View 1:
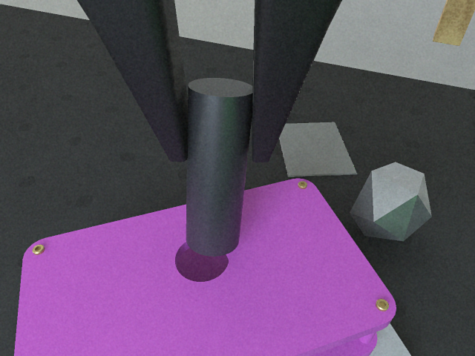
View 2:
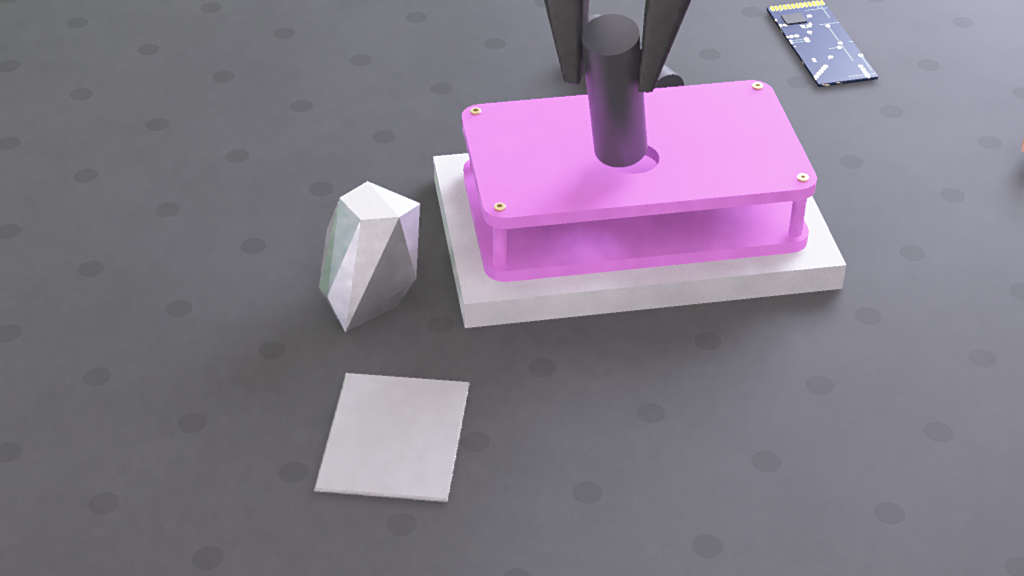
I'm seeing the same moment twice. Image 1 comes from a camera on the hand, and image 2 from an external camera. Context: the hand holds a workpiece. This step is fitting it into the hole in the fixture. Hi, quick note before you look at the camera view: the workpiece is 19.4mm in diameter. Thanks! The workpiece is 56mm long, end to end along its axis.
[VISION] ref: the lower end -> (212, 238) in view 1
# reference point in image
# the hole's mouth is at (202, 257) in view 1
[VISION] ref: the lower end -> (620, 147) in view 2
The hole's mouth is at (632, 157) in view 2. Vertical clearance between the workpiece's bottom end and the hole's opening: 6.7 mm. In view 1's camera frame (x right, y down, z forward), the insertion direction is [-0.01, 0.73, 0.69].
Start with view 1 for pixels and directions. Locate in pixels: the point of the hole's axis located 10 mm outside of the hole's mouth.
(200, 241)

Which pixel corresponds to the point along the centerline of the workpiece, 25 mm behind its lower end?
(216, 179)

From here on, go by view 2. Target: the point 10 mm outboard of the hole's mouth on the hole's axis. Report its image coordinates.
(633, 134)

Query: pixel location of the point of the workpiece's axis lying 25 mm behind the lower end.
(616, 99)

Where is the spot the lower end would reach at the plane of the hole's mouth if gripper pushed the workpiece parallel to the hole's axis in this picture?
(619, 162)

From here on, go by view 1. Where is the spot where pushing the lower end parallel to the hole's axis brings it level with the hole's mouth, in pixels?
(213, 249)

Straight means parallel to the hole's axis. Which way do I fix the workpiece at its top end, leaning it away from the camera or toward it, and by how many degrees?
Toward the camera, 13°

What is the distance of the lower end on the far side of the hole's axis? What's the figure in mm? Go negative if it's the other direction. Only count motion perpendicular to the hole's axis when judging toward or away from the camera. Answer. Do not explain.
3

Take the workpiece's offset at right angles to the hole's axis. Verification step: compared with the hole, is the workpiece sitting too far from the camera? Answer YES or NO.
YES

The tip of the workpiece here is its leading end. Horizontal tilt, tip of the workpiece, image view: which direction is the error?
Left

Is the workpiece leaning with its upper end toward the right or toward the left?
Its upper end is leaning toward the right.

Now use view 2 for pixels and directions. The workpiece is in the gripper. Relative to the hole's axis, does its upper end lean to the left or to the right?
left

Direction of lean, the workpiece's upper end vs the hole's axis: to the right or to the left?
left

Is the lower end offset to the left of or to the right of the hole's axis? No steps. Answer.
left

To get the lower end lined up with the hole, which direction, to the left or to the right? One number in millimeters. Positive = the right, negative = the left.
4
